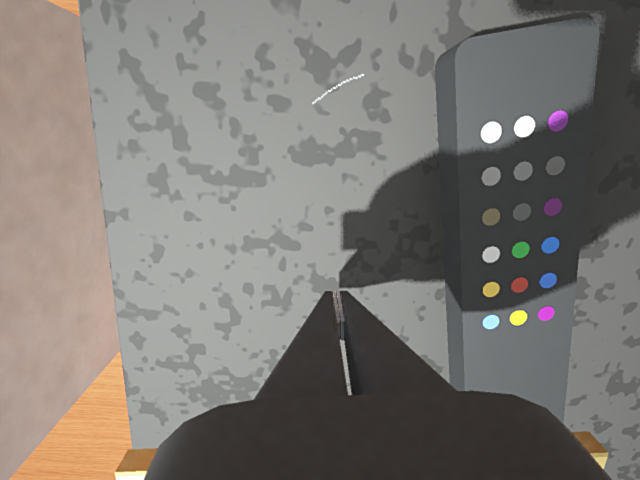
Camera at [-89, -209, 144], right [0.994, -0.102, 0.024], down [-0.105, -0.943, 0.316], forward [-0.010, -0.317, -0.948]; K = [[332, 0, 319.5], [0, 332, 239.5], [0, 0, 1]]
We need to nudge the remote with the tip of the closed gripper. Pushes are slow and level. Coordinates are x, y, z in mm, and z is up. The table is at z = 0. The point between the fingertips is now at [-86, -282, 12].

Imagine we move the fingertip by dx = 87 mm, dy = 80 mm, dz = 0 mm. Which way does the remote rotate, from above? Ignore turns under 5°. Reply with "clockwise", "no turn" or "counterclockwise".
clockwise

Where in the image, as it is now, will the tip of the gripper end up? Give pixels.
[552, 82]
